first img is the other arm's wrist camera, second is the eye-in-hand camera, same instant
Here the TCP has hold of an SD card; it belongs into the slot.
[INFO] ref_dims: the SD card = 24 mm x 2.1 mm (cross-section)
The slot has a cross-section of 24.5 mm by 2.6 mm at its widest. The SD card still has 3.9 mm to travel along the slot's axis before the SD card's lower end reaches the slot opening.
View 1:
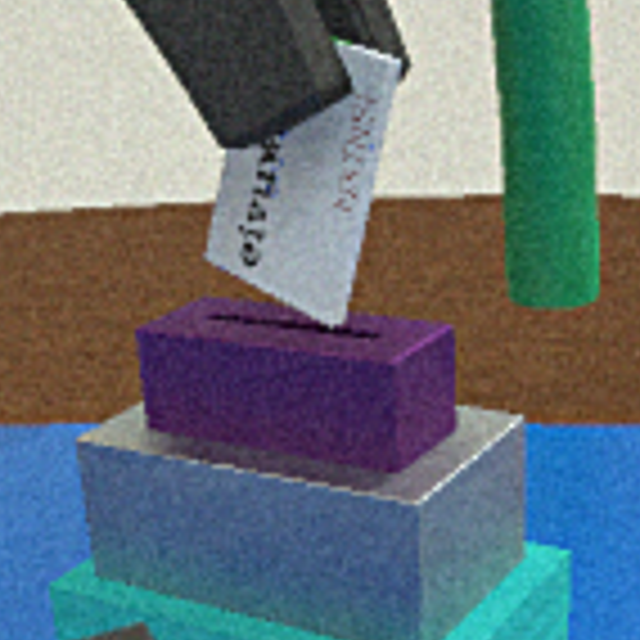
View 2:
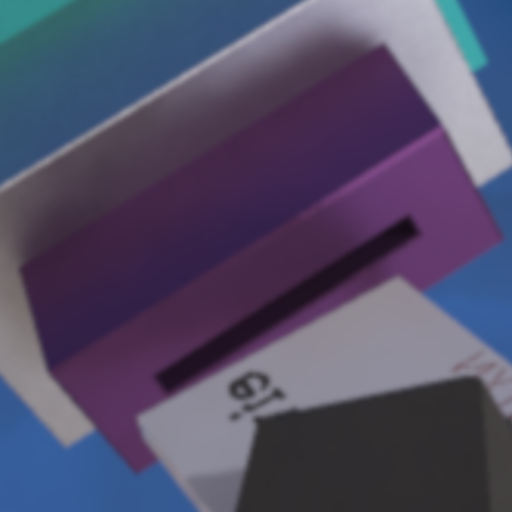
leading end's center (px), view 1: [270, 291]
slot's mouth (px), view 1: [290, 324]
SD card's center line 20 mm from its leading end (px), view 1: [303, 134]
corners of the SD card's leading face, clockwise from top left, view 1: [204, 260], [217, 259], [342, 326], [329, 327]
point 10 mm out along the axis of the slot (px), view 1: [284, 245]
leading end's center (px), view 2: [274, 353]
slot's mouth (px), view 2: [288, 305]
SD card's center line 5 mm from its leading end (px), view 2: [303, 381]
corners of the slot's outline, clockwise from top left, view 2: [153, 378], [408, 216], [420, 235], [167, 395]
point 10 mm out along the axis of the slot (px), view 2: [328, 387]
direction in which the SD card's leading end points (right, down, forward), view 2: [-0.52, -0.22, 0.83]
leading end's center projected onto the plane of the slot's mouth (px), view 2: [260, 321]
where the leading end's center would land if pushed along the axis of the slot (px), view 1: [273, 322]

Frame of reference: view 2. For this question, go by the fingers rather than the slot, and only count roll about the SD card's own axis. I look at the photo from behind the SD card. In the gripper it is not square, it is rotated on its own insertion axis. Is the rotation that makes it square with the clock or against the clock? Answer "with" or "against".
against

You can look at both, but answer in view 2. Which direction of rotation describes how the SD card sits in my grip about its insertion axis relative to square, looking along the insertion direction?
Clockwise

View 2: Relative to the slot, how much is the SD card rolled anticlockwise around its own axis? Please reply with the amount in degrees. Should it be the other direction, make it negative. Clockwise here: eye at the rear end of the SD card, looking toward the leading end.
-16.1

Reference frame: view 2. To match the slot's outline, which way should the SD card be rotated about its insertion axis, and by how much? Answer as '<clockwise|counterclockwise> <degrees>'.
counterclockwise 16.1

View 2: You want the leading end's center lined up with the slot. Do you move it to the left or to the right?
right

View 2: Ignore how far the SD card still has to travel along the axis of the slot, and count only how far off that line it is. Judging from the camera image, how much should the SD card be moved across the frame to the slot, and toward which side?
3 mm toward the right

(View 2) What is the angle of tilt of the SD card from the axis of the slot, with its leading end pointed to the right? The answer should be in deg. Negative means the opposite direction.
-12.5

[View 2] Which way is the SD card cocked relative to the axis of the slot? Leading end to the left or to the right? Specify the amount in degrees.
left, 12.5 deg

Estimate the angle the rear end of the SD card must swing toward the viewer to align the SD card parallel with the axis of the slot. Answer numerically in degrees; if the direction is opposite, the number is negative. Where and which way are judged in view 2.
-9.0

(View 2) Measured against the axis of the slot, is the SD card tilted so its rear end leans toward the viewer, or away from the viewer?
toward

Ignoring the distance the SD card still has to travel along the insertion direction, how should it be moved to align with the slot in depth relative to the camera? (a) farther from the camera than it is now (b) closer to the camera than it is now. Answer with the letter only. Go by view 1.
b

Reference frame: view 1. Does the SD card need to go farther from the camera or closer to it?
Closer to the camera, by 2 mm.

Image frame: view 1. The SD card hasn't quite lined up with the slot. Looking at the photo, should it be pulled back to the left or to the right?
It should be pulled back to the right.

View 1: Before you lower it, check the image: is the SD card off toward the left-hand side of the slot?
Yes
